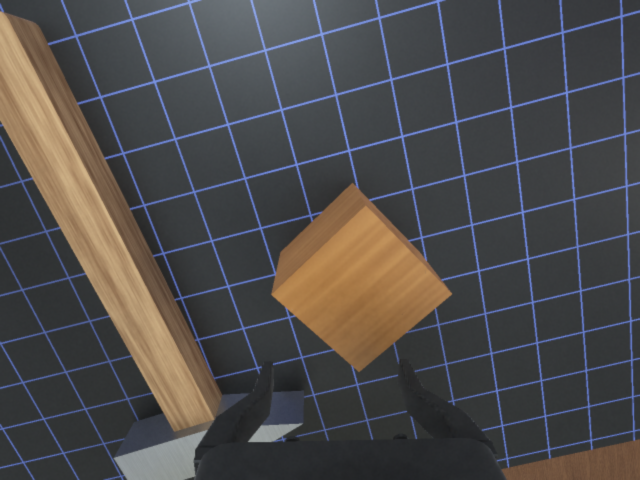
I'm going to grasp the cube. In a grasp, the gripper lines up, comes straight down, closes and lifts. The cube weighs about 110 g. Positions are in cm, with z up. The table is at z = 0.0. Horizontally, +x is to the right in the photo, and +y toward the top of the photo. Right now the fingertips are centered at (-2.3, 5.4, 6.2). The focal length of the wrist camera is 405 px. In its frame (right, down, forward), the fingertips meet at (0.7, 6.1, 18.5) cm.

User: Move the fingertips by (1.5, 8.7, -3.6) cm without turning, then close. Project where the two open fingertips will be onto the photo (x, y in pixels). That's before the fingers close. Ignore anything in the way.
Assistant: (304, 170) and (423, 169)

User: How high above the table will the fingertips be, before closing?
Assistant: 2.6 cm

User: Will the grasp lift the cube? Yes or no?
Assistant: No

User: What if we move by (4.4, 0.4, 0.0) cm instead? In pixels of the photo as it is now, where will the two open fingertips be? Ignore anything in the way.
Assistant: (370, 364) and (494, 362)

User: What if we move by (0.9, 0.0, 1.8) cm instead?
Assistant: (291, 399) and (427, 396)
